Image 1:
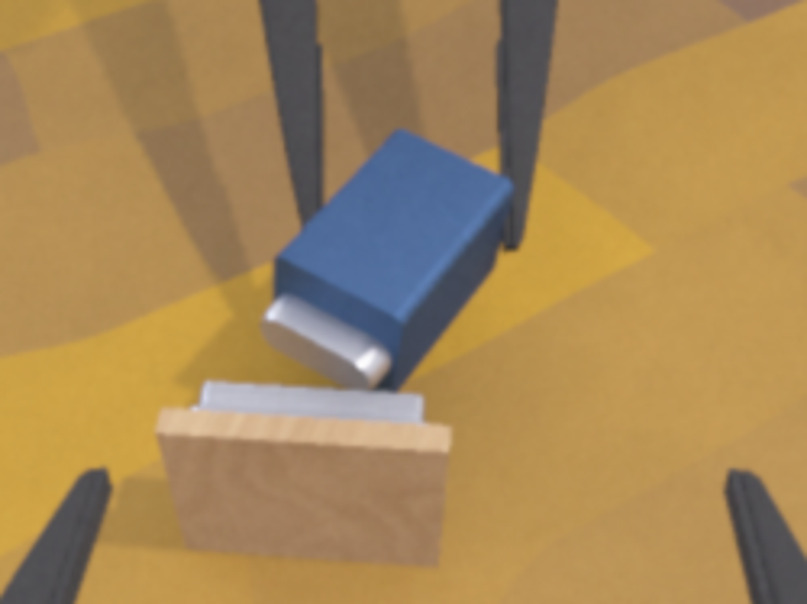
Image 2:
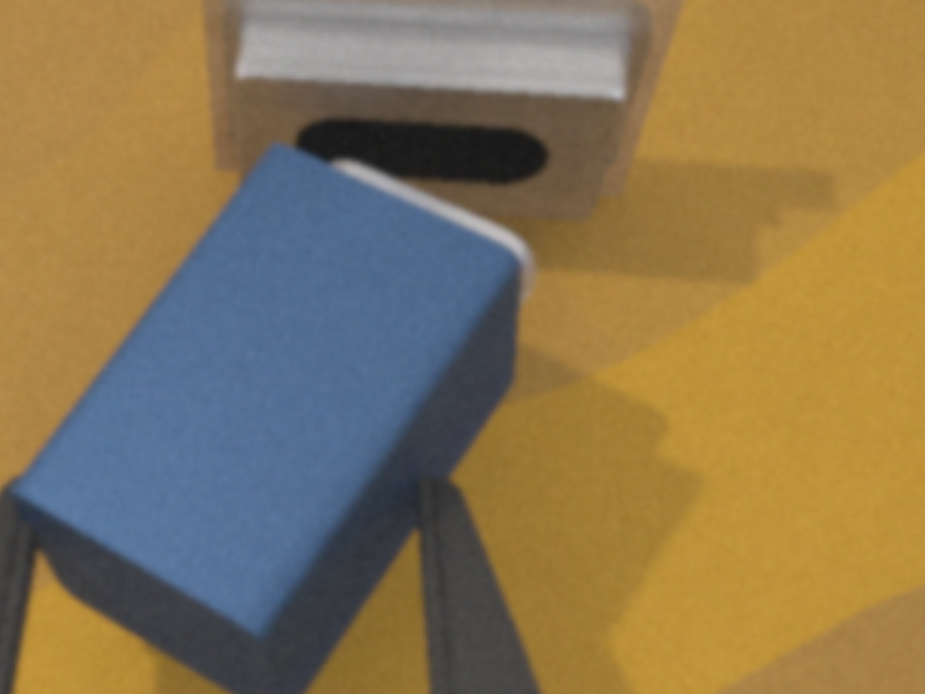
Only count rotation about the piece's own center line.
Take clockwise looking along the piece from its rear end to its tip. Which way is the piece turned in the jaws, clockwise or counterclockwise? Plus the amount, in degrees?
6° counterclockwise

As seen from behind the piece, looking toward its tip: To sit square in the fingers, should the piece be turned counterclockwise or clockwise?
Clockwise
